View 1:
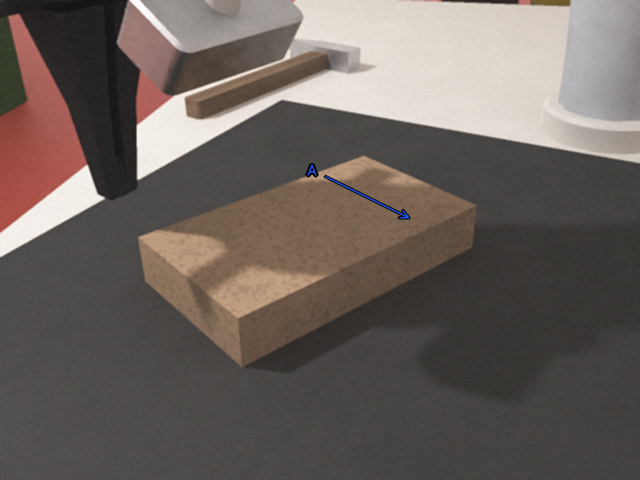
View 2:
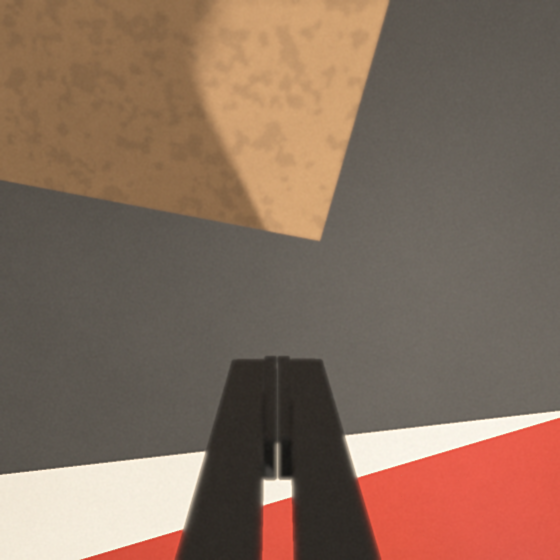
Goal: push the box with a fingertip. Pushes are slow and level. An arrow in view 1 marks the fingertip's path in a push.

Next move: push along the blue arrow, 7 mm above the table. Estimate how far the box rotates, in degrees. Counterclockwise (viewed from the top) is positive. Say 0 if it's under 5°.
-29

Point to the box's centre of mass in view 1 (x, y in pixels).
(313, 242)
